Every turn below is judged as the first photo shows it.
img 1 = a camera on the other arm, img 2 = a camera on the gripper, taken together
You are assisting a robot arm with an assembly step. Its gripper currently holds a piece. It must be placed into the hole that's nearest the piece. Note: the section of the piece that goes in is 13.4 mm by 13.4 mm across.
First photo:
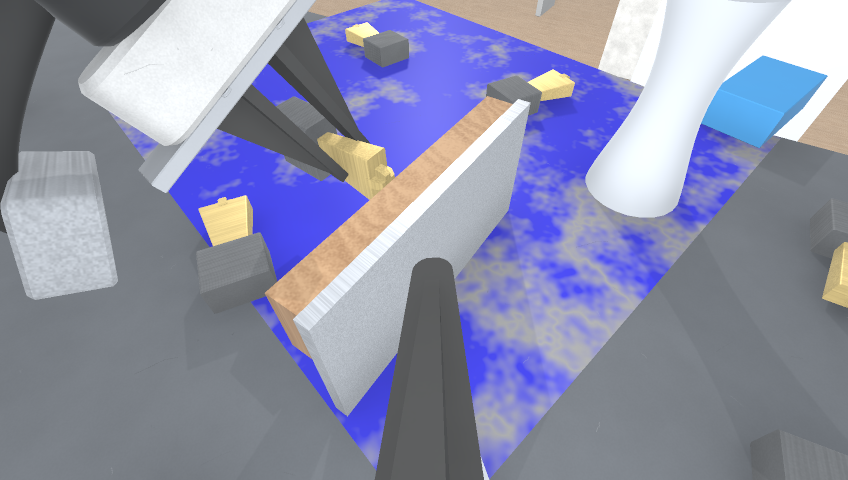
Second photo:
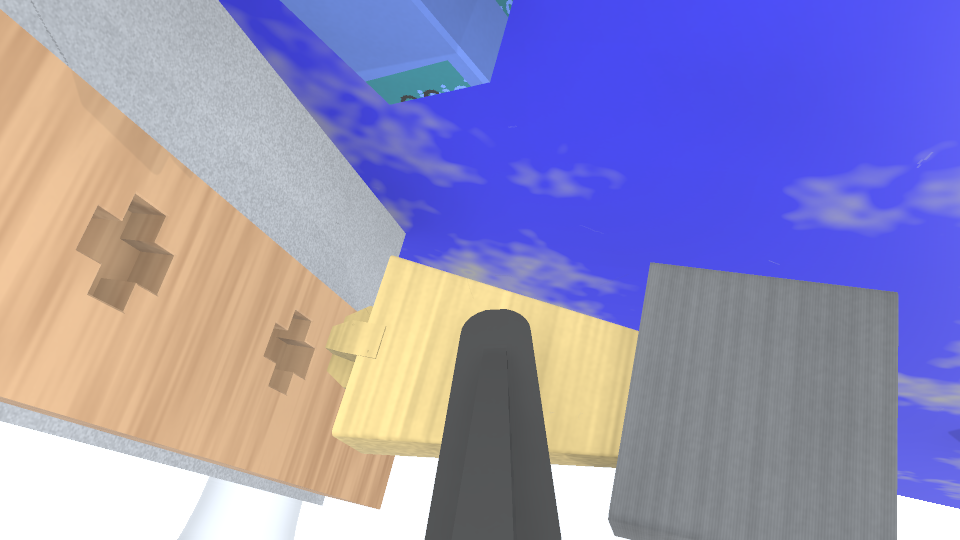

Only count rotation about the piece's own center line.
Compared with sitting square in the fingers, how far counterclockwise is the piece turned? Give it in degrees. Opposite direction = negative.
-24
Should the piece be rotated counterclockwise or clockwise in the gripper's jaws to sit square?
counterclockwise
